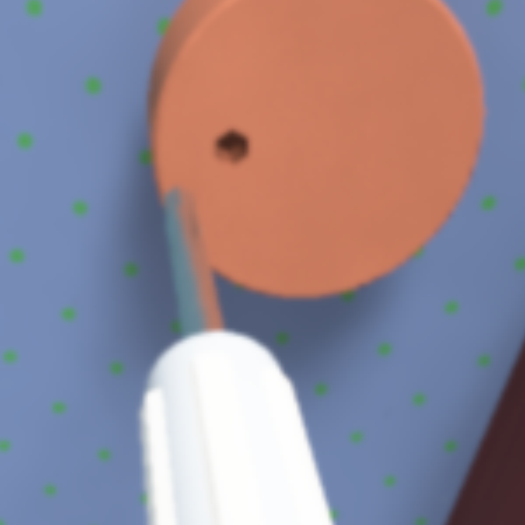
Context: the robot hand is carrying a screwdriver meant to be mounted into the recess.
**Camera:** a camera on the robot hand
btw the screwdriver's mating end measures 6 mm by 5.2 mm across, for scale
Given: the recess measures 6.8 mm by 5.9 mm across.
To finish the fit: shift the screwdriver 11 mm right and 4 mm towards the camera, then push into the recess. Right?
No. Swing the screwdriver's rear end 4° away from the camera, pivoting on its leading end. Then make that move, and push it straight in.

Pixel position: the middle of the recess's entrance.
[231, 147]

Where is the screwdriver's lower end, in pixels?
[179, 201]

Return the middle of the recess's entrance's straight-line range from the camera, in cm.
21.9 cm

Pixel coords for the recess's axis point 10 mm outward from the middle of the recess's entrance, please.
[237, 169]

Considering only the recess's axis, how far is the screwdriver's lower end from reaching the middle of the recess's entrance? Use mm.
7 mm

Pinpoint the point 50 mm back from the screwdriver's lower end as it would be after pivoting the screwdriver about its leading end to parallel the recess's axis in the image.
[202, 340]

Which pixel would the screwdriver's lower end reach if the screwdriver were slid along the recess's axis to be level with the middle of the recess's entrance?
[176, 184]
